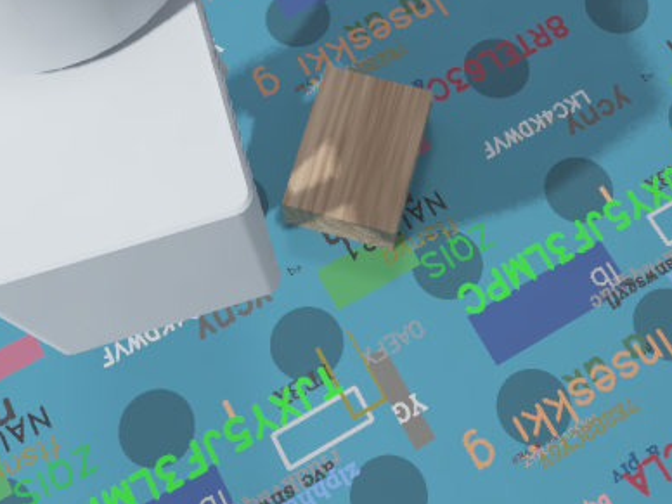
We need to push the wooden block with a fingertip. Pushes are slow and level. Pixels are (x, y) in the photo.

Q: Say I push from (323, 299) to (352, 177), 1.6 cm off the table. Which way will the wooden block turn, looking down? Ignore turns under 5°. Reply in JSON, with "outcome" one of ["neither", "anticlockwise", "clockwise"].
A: {"outcome": "neither"}

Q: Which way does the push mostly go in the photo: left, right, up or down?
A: up
